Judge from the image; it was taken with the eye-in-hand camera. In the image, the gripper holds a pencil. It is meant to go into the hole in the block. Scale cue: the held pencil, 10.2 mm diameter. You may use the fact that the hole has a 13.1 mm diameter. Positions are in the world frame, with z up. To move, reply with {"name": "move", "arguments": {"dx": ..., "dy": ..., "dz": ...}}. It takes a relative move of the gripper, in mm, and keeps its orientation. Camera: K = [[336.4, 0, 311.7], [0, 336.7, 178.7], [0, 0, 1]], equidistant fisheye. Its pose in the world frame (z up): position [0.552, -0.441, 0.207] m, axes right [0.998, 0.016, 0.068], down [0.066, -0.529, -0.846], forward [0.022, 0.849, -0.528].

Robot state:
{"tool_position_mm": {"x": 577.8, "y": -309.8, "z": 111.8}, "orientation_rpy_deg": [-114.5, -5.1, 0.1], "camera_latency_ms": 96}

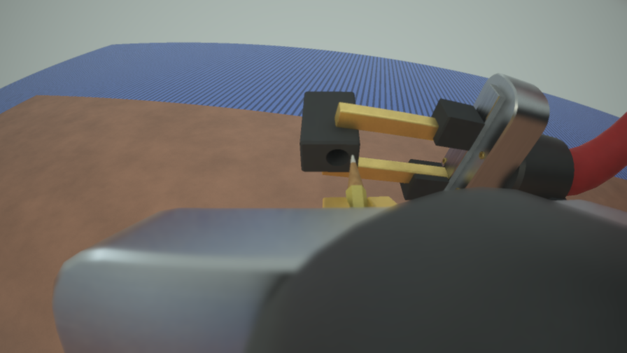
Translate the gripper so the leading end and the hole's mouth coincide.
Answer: {"name": "move", "arguments": {"dx": -7.5, "dy": 4.1, "dz": -4.0}}
